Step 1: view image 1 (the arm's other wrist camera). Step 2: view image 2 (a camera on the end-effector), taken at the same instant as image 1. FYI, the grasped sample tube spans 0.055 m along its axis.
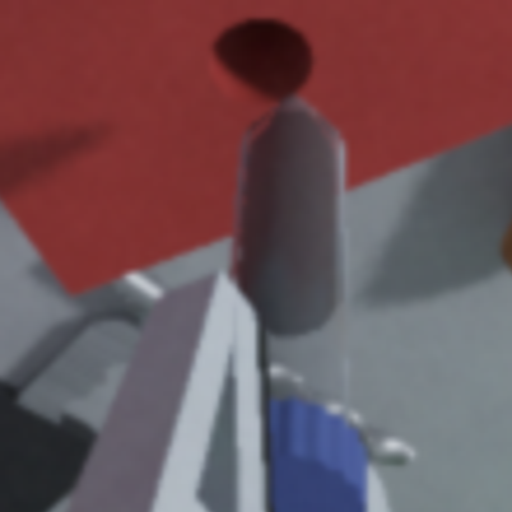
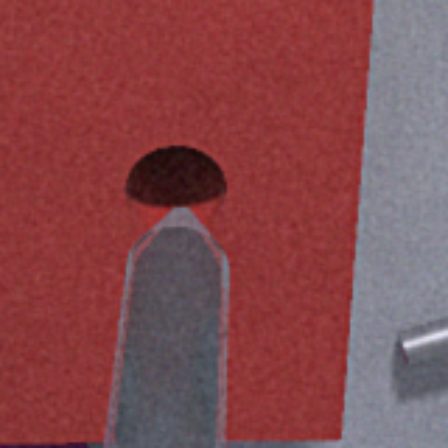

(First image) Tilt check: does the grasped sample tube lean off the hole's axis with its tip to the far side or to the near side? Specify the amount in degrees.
Far side, 5 degrees

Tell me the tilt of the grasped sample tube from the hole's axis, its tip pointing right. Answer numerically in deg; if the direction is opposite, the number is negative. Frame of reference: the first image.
3

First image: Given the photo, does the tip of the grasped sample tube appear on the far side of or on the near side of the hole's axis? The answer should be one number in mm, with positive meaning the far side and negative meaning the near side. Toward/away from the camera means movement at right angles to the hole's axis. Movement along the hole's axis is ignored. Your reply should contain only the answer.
-1

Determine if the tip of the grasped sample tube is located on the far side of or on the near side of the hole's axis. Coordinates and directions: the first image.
Near side

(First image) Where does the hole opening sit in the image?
(261, 62)

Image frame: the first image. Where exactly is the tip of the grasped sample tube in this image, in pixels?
(293, 106)

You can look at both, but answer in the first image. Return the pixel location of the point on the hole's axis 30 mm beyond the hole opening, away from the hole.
(267, 250)

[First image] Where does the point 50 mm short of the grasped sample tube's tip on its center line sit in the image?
(280, 465)

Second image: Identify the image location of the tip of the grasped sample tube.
(181, 216)

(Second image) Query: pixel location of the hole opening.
(175, 189)

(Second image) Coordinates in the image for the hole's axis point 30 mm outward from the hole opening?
(192, 375)

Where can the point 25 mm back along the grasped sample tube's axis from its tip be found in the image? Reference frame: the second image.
(169, 387)

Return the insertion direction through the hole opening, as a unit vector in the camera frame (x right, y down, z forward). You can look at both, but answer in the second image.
[-0.01, -0.40, 0.92]

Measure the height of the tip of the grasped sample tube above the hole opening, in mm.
10 mm

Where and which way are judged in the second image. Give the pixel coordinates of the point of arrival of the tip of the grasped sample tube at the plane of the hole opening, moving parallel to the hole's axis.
(176, 163)

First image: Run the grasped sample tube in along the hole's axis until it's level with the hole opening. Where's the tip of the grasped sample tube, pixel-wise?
(289, 50)

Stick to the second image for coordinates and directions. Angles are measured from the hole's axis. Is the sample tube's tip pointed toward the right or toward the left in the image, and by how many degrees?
Toward the right, 5°

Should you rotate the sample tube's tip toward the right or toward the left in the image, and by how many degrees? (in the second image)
Toward the left, 5°
